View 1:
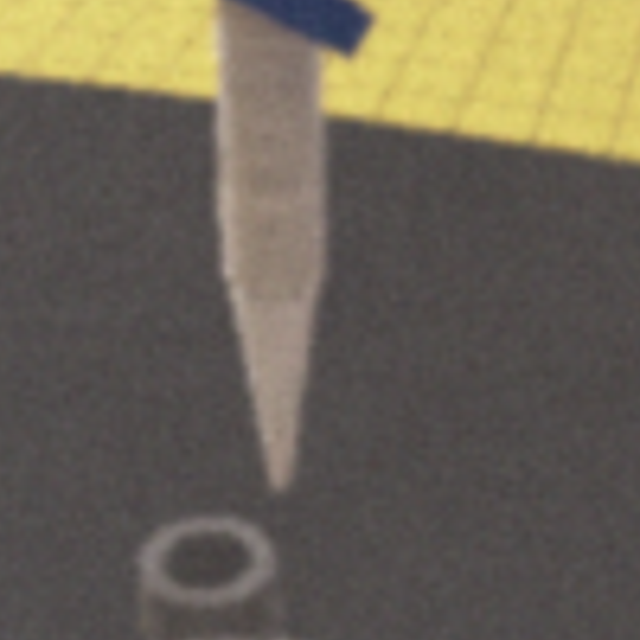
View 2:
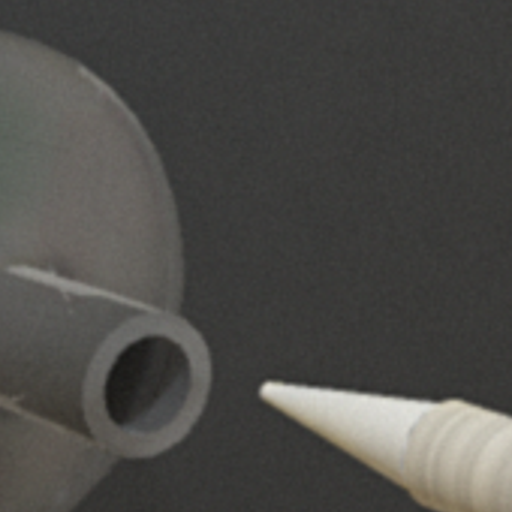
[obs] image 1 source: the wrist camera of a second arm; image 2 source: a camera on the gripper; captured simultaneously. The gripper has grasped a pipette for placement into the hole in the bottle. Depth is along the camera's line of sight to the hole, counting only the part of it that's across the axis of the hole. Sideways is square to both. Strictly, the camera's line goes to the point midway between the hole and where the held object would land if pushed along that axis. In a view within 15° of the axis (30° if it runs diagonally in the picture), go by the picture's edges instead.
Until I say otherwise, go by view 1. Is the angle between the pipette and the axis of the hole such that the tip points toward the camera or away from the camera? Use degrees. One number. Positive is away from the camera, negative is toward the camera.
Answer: 0.0

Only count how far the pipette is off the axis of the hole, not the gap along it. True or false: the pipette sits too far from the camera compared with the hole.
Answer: True

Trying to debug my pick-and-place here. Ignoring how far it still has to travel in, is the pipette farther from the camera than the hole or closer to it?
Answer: Farther

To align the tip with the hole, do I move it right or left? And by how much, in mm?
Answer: left, 8.3 mm

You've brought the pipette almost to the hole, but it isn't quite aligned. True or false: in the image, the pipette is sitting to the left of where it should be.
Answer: False

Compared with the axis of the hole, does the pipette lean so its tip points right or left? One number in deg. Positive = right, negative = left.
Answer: 0.0

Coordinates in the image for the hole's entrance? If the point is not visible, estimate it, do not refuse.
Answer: (206, 560)

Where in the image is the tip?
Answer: (281, 484)

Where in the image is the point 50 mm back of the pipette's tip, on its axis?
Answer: (269, 49)

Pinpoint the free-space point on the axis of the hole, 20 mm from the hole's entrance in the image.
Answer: (196, 406)

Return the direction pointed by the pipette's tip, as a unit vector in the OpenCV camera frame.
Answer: [-0.03, 0.74, 0.67]

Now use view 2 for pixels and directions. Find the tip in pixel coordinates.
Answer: (267, 391)

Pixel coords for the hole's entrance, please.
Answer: (148, 385)

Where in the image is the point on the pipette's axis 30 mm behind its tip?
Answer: (471, 463)

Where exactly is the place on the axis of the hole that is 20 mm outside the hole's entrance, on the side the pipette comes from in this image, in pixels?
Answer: (271, 431)

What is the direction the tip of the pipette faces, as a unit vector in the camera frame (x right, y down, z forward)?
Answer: [-0.74, -0.12, 0.66]

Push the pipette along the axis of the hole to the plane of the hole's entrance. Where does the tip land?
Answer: (222, 375)

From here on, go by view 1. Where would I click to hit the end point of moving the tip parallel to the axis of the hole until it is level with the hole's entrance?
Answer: (283, 540)

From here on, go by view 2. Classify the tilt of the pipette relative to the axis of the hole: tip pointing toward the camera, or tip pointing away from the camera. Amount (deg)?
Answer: 0.0 degrees
